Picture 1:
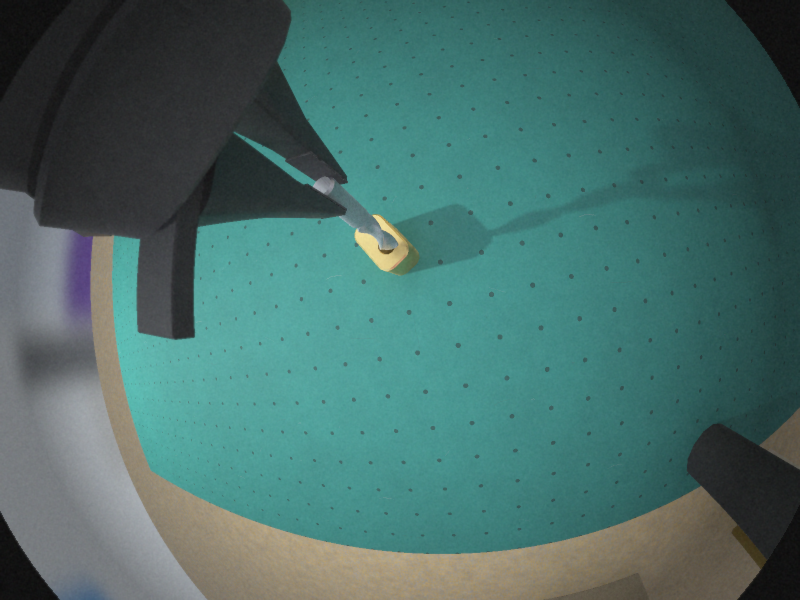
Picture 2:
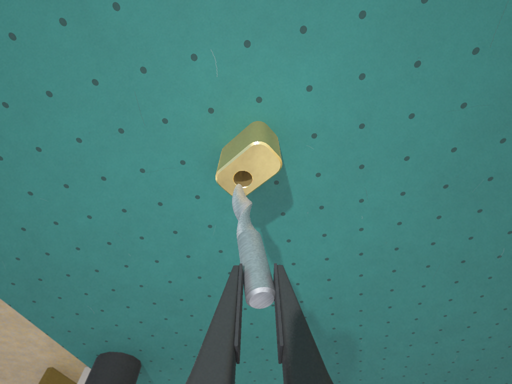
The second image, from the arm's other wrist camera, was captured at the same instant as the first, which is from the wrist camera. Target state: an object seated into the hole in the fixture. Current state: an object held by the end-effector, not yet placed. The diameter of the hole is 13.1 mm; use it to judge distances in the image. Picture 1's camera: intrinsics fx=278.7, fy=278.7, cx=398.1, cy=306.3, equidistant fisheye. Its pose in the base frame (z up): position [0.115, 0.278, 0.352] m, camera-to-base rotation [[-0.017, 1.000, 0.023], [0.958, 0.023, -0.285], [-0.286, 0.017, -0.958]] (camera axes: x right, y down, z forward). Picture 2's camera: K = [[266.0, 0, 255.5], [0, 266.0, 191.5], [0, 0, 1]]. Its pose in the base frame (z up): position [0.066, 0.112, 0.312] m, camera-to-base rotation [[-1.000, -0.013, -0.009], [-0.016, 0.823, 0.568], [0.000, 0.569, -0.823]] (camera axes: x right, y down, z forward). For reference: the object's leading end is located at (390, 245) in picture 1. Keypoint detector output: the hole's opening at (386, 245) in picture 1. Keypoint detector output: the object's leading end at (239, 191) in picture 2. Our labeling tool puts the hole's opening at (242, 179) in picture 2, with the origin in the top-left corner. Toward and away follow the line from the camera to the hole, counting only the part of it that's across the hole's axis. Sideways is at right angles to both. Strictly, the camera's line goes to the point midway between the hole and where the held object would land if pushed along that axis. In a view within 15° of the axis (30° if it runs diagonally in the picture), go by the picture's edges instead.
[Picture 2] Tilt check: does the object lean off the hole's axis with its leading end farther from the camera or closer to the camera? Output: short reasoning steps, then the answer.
If it were straight, the object would be seen about 35° from end-on
It's seen about 31° from end-on
Its rear end leans 35 - 31 = 4° closer to the camera, so its leading end points farther from the camera
Answer: farther

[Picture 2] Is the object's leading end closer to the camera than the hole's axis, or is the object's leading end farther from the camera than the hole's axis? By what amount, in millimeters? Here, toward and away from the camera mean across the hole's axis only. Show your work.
Picture 2: leading end at (239, 191), hole at (242, 179)
Picture 1: leading end at (390, 245), hole at (386, 245)
Let g be the gap along the axis, d the offset away from picture 2's camera, and s the offset to the right in picture 2
s ≈ -1.5 mm
In picture 2 it looks 8.6 mm out along the axis: 0.53 g + 0.85 d + 0.01 s = 8.6
In picture 1 it looks -2.4 mm out along the axis: 0.38 g - 0.83 d + 0.41 s = -2.4
Solving: g = 7.4 mm, d = 5.5 mm
Answer: 5.5 mm farther

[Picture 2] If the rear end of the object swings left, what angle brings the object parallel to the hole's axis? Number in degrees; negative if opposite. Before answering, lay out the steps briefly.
Leading end at (239, 191)
50 mm back along its center line: (249, 240)
If it were straight, that would be at (235, 246)
The difference has a component of 14.1 px right
At about 1.92 px/mm, that's 14.1 / 1.92 = 7.3 mm
Its rear end leans asin(7.3 / 50) = 8° that way, so its leading end points left
Answer: +8
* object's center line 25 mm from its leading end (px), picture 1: (375, 233)
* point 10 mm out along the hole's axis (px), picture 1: (382, 242)
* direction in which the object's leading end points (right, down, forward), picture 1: [0.34, 0.14, 0.93]
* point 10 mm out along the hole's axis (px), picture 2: (242, 187)
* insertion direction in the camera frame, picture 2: [0.00, -0.57, 0.82]
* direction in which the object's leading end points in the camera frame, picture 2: [-0.15, -0.51, 0.85]
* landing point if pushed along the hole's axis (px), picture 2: (240, 185)
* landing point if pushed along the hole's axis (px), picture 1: (393, 247)
